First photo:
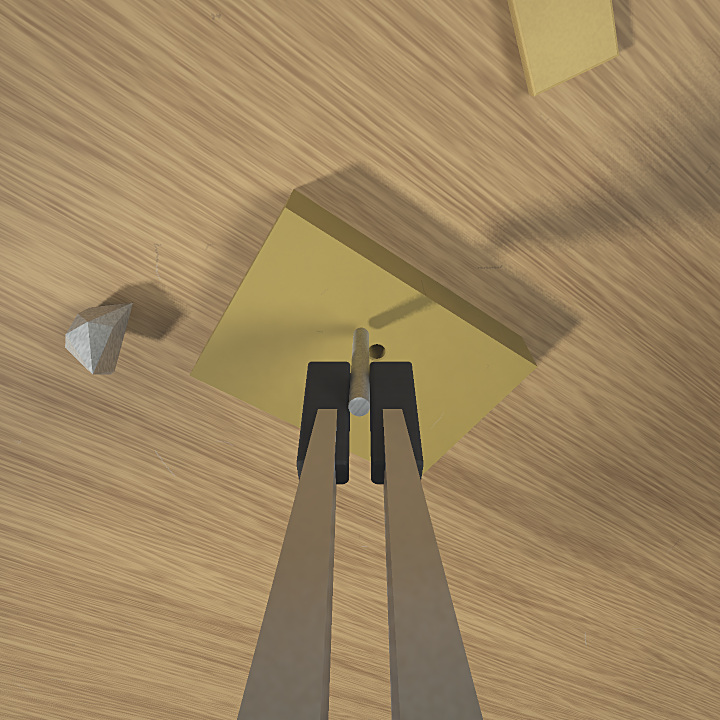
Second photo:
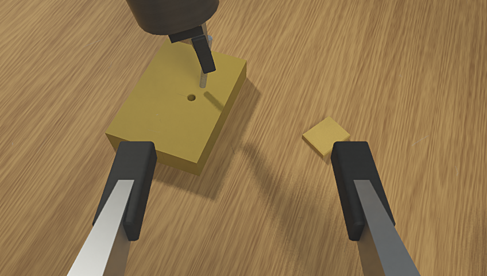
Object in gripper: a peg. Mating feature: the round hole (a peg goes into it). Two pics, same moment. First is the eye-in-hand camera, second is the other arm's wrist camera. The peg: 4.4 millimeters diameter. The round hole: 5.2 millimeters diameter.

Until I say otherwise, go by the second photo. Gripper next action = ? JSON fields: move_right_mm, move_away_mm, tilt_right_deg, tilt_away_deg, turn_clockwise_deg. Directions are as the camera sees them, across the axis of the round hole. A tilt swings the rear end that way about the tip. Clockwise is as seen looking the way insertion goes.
{"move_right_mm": -8.2, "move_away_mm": -5.1, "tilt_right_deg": -10, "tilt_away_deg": -1, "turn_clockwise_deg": 0}
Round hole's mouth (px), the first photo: (376, 352)
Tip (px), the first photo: (361, 334)
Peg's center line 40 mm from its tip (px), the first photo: (359, 406)
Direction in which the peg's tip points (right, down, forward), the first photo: [0.01, -0.41, 0.91]
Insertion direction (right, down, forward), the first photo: [0.01, -0.56, 0.83]
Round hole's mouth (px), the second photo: (191, 97)
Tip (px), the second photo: (202, 85)
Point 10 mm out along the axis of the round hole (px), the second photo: (189, 87)
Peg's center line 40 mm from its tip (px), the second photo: (208, 38)
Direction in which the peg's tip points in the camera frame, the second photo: [-0.17, 0.55, 0.81]
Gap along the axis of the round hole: 3.9 mm
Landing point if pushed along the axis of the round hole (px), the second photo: (203, 89)
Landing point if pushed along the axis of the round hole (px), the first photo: (361, 327)
